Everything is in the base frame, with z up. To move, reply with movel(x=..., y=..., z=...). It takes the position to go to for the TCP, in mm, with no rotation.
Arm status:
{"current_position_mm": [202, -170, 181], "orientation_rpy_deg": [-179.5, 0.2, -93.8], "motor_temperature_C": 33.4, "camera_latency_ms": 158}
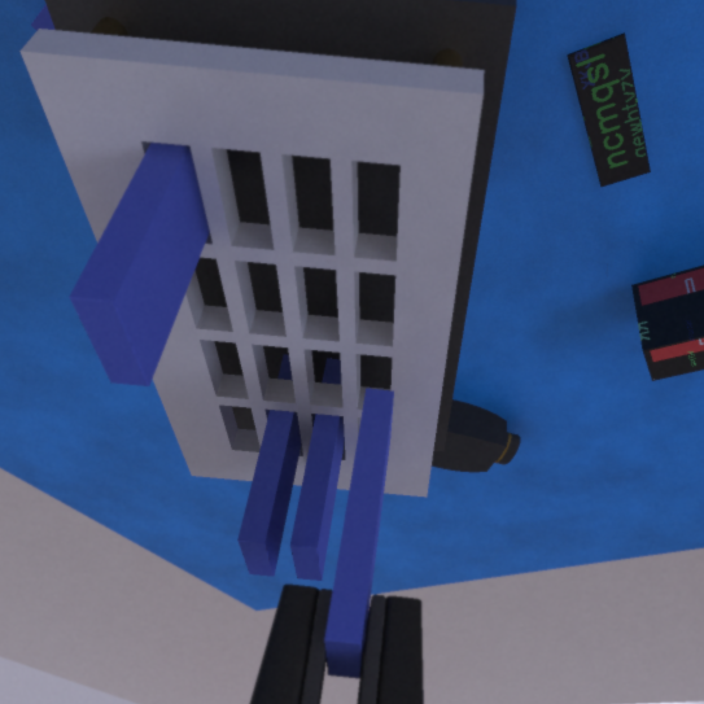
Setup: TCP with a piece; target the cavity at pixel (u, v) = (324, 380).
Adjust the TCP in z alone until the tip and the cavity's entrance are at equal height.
movel(x=202, y=-170, z=172)
